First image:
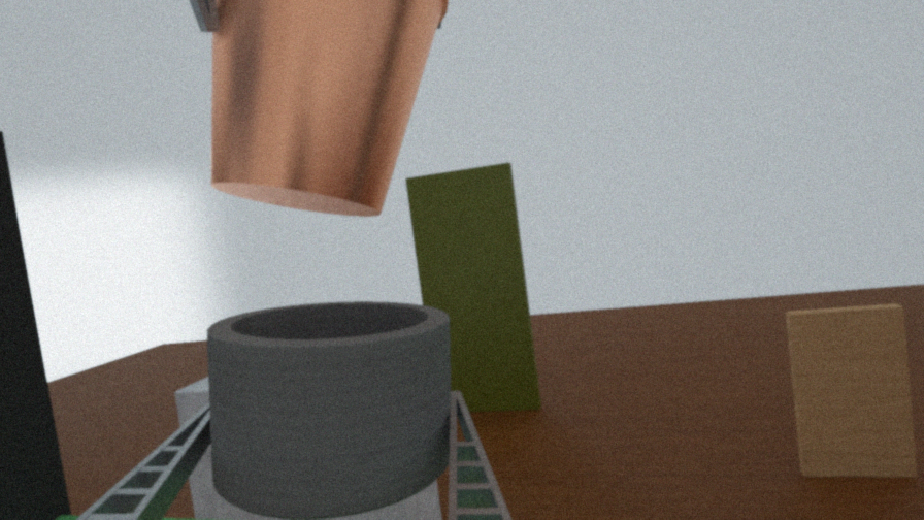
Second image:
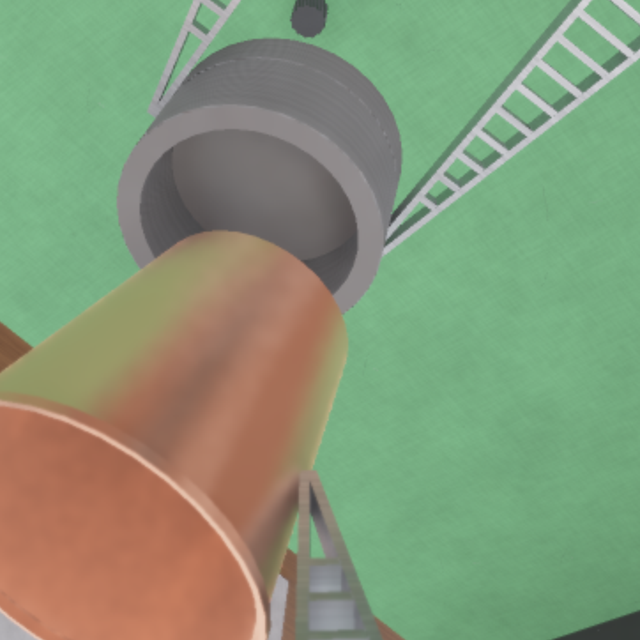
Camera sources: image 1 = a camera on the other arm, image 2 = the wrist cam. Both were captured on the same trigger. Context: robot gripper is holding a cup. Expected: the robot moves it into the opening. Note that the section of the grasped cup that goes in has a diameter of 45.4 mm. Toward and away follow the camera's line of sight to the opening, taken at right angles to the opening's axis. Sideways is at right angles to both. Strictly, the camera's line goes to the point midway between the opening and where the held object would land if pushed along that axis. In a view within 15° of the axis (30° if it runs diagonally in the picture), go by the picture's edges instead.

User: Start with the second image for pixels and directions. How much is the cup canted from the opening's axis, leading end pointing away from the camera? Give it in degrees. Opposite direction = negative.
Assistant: -5

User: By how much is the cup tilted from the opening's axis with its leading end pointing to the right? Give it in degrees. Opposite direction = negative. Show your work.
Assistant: Leading end at (249, 320)
50 mm back along its center line: (125, 493)
If it were straight, that would be at (177, 502)
The difference has a component of 51.5 px to the left
At about 5.82 px/mm, that's 51.5 / 5.82 = 8.8 mm
Its tail end leans asin(8.8 / 50) = 10° that way, so its leading end points to the right
Answer: 10

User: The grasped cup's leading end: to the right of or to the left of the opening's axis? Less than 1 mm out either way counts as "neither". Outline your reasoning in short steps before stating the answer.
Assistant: Leading end at (249, 320), opening at (247, 229)
Gap along the axis ≈ 33.8 mm
Pushed straight in, it lands at (283, 234)
Its miss has a component of 34.7 px to the right
Scale that way ≈ 4.1 px/mm
Offset = 34.7 / 4.1 = 8.5 mm
Answer: right
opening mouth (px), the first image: (333, 318)
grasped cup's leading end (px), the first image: (299, 201)
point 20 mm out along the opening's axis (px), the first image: (331, 249)
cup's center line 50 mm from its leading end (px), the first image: (326, 28)
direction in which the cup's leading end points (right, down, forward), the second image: [0.36, -0.51, 0.78]
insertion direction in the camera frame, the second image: [0.17, -0.53, 0.83]
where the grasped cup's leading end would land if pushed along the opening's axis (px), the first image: (303, 322)

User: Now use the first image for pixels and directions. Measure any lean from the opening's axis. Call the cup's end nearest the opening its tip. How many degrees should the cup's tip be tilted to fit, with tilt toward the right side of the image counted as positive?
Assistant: 10°

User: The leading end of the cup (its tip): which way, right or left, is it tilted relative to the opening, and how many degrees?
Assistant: Left, 10°

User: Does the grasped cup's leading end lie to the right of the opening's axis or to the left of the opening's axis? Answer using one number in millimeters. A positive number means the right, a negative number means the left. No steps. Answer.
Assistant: -8.4

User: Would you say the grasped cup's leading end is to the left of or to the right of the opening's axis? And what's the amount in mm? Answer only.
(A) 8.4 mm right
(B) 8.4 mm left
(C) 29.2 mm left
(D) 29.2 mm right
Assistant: B
